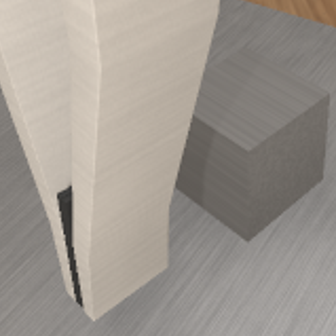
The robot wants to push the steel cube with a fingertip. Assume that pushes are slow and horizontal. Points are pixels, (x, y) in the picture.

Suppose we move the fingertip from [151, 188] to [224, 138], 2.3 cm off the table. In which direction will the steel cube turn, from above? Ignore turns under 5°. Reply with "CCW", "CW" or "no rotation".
no rotation

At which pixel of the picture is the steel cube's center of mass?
[246, 139]
